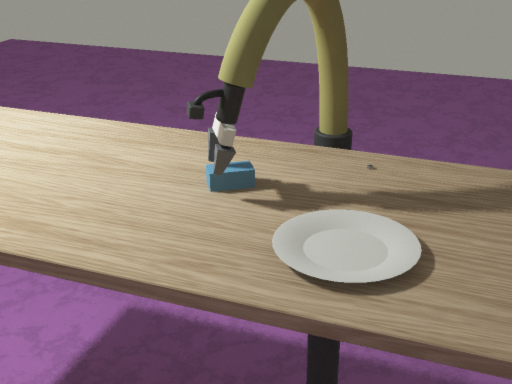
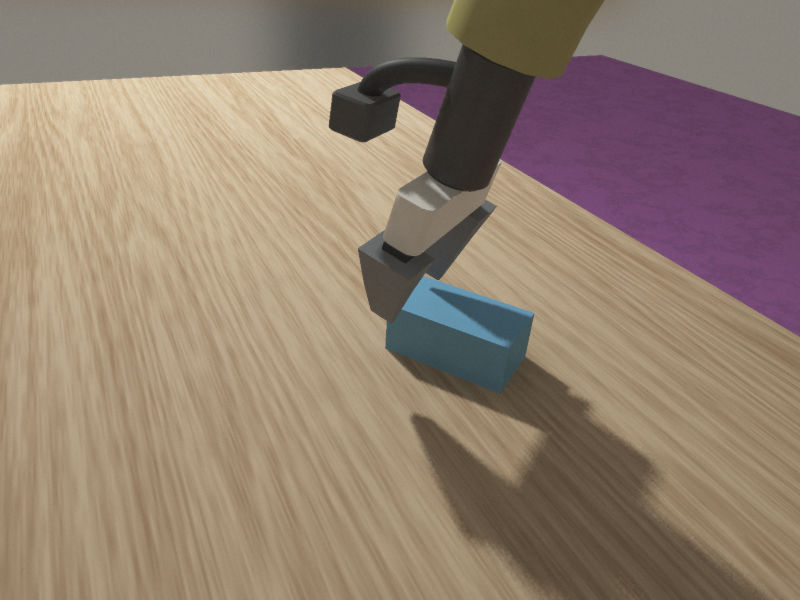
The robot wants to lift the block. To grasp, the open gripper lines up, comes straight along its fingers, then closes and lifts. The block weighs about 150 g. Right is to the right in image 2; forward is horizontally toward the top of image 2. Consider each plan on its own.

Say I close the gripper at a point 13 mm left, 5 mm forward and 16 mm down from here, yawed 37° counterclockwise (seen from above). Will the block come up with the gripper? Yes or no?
No

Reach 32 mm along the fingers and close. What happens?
A finger hits the block on the way in.

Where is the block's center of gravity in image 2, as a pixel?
(458, 330)

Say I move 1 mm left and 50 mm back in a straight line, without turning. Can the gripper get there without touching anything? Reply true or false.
true

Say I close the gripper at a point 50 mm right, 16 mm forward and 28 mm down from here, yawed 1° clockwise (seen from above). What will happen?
A finger hits the block on the way in.
